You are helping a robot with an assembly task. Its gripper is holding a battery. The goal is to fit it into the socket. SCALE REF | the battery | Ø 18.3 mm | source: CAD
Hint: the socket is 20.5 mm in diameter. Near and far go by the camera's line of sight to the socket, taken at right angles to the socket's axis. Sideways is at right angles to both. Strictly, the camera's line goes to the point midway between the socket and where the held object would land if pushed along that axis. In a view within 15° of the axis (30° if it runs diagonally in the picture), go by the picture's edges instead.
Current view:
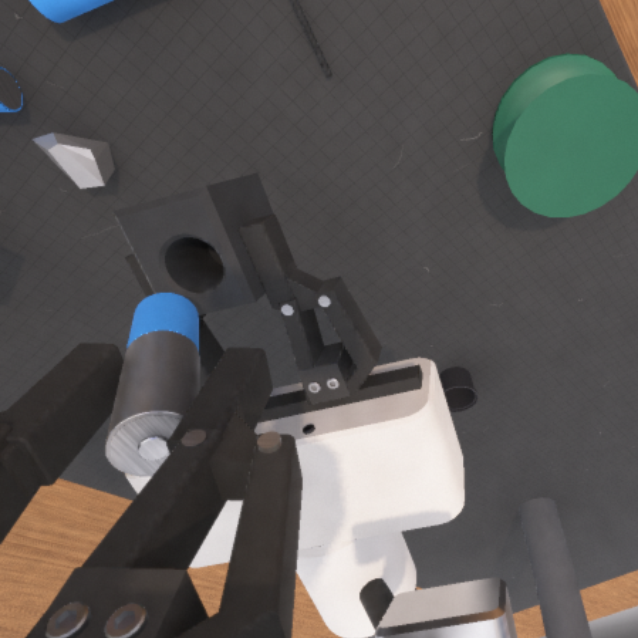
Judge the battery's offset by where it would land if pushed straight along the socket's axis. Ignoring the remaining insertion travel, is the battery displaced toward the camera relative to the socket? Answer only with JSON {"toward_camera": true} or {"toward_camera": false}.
{"toward_camera": false}
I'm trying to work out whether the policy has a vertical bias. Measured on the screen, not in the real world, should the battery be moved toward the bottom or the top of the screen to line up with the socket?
Top
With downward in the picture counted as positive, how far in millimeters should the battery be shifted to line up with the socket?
-10 mm
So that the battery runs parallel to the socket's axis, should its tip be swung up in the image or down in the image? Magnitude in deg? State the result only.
18.0 degrees down
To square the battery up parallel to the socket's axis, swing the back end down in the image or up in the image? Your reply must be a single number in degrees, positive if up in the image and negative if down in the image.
+18.0
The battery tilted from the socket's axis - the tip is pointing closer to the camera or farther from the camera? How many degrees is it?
20.1 degrees farther
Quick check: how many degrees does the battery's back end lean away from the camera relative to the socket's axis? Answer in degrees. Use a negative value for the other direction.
-20.1
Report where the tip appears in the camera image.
(167, 317)
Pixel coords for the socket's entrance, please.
(192, 267)
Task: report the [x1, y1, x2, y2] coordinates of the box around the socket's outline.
[162, 238, 222, 294]
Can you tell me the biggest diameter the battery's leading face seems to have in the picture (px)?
64
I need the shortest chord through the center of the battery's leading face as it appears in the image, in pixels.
49
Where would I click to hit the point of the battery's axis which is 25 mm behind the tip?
(163, 355)
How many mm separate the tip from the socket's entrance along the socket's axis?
15 mm
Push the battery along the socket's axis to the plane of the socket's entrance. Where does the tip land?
(190, 301)
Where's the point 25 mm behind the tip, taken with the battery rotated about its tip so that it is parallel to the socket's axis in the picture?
(117, 351)
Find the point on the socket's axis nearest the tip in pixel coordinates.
(168, 280)
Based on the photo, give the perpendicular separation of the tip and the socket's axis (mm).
13
